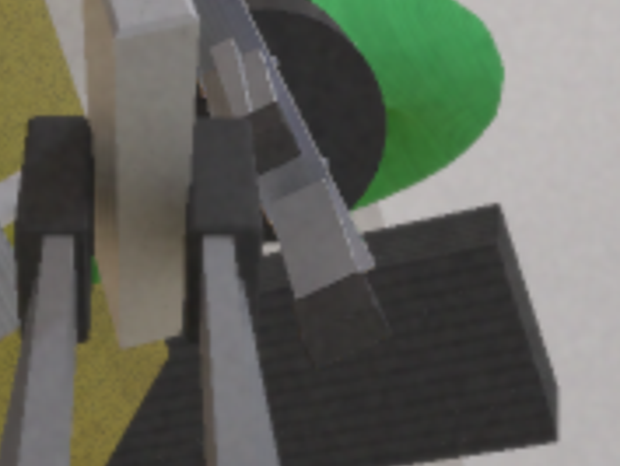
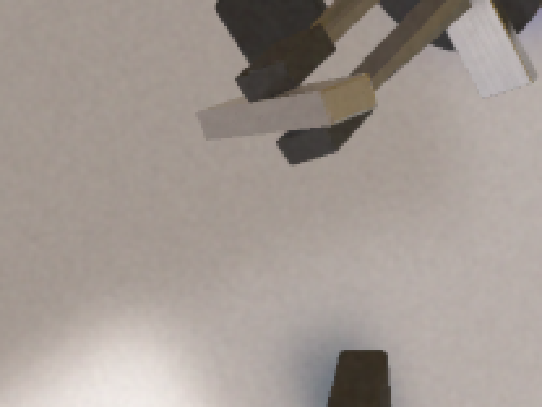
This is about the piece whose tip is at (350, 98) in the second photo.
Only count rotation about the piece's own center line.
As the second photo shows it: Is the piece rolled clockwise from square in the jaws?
yes
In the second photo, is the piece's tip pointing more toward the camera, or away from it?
toward
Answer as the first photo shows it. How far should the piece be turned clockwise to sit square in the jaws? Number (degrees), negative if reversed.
15
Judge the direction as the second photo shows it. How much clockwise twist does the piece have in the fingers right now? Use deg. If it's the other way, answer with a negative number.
15
